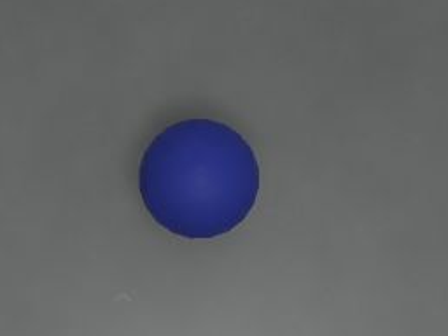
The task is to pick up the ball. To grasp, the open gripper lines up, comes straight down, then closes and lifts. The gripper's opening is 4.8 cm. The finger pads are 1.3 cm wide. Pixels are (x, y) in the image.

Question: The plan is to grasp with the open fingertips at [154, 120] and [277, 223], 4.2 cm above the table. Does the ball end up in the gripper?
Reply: No
